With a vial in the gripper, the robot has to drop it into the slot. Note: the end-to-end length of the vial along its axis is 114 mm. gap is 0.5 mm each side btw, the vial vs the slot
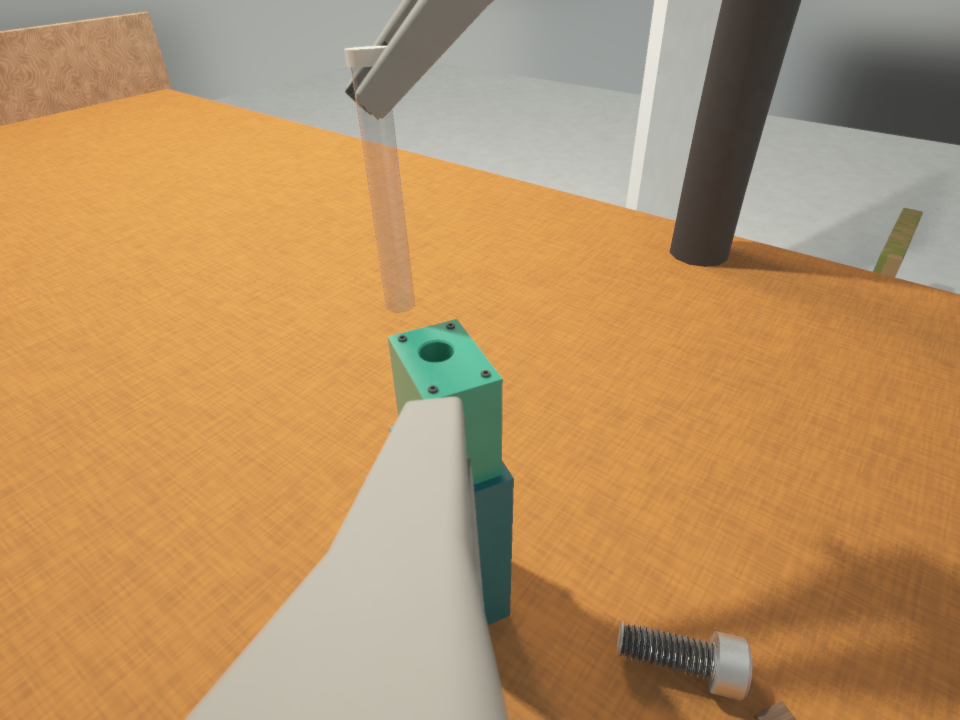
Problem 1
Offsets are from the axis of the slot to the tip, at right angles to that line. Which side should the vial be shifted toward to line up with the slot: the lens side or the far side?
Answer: the lens side
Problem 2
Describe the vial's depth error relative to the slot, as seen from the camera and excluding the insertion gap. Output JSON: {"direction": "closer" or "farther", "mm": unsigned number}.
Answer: {"direction": "farther", "mm": 36.0}
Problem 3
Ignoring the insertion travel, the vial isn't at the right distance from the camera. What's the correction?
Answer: Bring it closer to the camera.
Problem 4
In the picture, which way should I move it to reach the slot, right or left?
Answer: right
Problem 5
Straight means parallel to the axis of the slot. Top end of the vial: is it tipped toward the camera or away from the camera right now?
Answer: away
